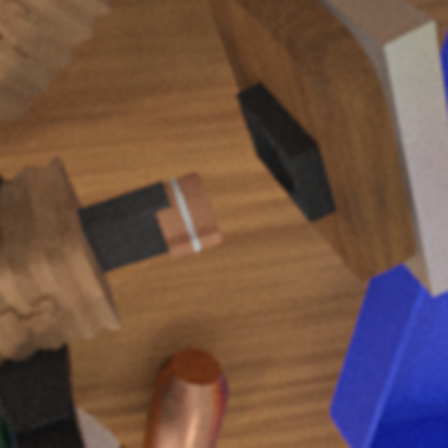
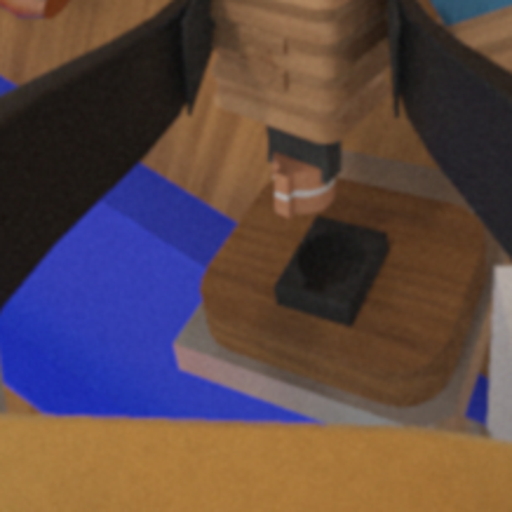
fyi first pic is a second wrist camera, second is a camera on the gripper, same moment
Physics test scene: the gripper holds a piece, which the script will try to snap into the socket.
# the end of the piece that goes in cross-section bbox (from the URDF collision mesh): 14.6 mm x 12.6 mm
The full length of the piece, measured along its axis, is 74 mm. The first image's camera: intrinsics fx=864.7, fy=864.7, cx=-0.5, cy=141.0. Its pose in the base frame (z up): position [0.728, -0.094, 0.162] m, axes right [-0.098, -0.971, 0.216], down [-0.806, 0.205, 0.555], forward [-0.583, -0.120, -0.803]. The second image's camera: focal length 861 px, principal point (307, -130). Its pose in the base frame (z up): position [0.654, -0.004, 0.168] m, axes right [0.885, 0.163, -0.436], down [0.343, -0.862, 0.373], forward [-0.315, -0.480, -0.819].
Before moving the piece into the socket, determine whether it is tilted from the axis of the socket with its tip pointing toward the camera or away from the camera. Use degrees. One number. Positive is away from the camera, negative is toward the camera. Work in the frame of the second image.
-4
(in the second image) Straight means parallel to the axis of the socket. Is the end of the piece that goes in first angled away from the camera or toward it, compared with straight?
toward
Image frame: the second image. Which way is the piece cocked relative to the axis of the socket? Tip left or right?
left
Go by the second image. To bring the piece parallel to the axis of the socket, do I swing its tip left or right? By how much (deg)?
right, 7 degrees
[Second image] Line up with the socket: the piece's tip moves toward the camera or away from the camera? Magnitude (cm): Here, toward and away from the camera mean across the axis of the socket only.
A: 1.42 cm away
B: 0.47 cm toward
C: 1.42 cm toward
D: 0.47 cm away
B
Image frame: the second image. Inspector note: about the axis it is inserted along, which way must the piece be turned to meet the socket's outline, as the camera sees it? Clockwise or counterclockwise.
counterclockwise
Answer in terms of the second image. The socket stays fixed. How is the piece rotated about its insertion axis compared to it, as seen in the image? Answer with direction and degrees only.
clockwise 7 degrees
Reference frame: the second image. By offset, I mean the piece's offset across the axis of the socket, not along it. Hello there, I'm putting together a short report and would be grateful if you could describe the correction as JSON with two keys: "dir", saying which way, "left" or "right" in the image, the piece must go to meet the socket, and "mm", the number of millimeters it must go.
{"dir": "right", "mm": 3.3}
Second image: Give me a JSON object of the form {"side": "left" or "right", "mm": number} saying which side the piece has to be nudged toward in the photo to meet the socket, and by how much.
{"side": "right", "mm": 3.3}
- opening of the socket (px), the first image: (271, 158)
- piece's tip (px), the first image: (208, 202)
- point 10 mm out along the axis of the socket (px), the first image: (221, 183)
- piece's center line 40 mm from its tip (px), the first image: (9, 269)
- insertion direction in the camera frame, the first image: [0.89, -0.46, -0.08]
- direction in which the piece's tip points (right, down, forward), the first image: [0.93, -0.33, -0.14]
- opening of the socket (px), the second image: (331, 257)
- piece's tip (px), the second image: (305, 195)
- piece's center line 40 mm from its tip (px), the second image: (301, 19)
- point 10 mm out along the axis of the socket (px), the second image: (325, 219)
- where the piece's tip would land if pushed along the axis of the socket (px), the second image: (313, 243)
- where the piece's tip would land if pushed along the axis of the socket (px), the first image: (272, 170)
